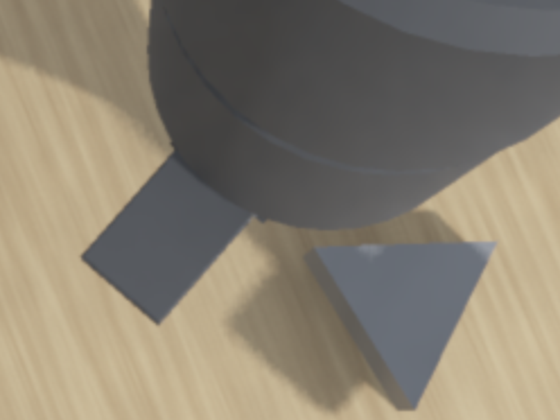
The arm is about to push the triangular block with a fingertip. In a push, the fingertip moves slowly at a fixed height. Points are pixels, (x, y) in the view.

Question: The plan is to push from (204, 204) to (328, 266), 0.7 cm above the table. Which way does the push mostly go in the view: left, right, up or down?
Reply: right

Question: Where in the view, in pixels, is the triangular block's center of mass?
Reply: (399, 302)

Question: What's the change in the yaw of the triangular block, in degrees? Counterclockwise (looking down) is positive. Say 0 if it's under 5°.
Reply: 0
